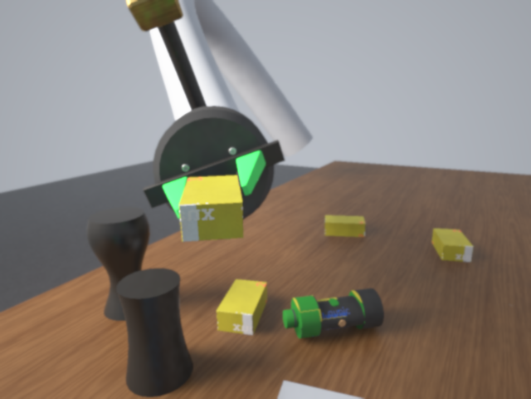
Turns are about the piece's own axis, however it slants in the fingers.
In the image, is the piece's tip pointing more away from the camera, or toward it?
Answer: toward

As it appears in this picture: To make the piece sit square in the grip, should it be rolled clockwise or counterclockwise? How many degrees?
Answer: 18° counterclockwise
